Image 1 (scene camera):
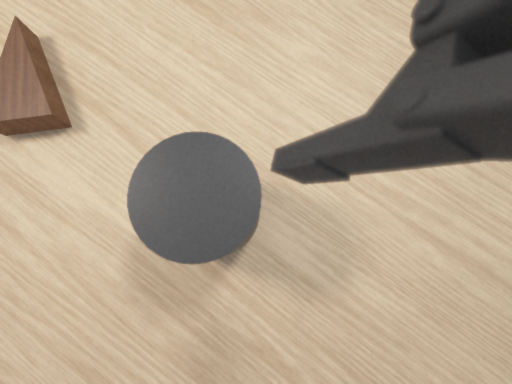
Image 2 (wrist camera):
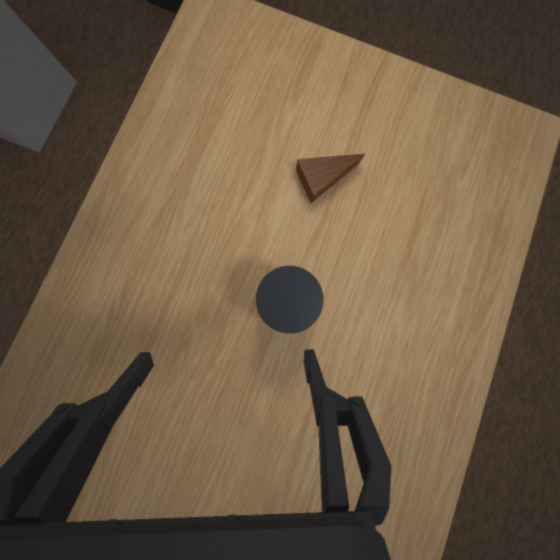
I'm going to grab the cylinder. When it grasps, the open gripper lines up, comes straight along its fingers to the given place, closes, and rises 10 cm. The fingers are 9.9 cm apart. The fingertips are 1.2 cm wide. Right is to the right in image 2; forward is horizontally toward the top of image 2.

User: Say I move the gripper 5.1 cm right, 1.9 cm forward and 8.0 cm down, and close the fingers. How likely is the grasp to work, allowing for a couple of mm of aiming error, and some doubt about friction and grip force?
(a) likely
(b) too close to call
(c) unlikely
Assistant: b
